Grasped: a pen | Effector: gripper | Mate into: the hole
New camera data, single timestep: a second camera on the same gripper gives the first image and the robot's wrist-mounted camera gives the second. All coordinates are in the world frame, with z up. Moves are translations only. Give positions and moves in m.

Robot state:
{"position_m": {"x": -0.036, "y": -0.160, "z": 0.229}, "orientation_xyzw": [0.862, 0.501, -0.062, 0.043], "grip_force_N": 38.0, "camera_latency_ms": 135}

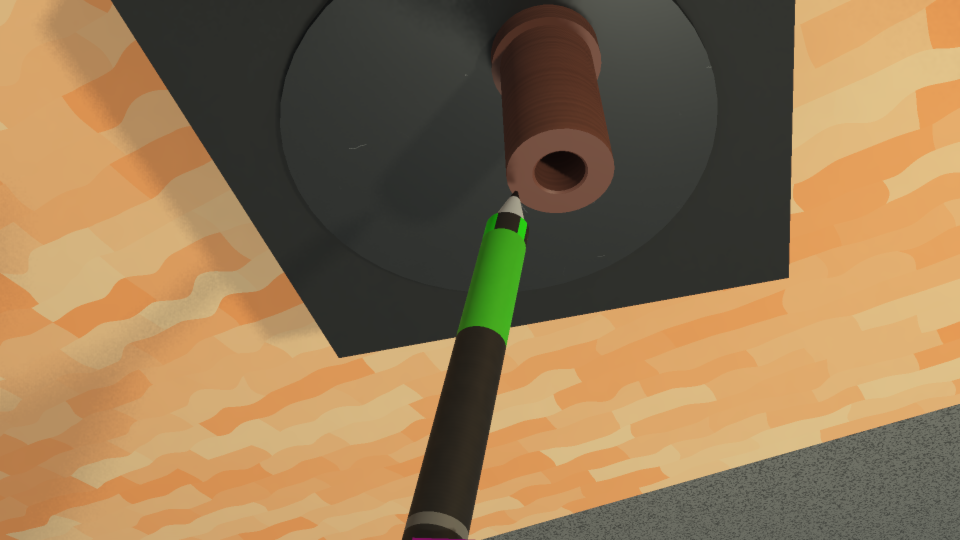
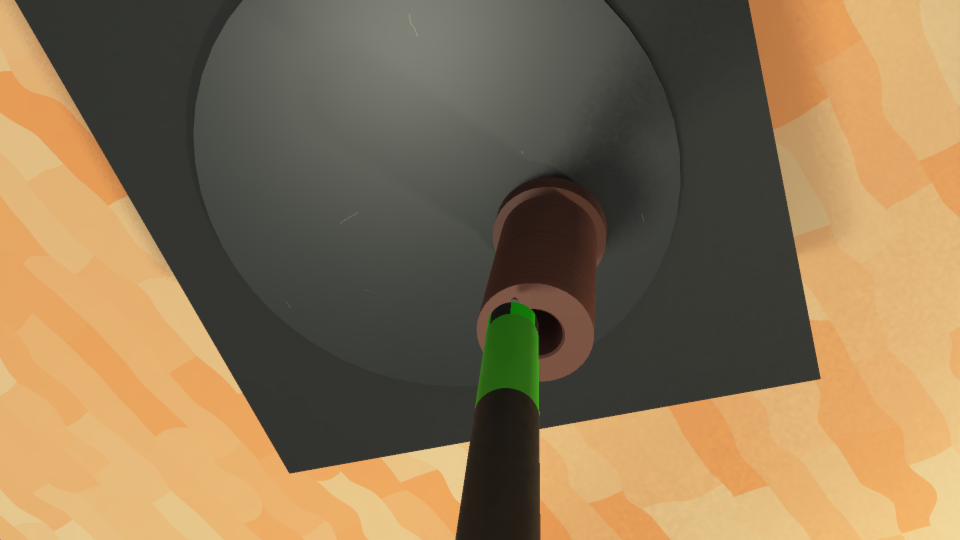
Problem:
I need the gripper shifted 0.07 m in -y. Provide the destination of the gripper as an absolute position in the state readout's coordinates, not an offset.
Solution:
{"x": -0.036, "y": -0.230, "z": 0.229}
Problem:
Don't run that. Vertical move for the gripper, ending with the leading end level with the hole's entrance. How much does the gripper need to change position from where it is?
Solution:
{"x": 0.000, "y": 0.000, "z": -0.002}
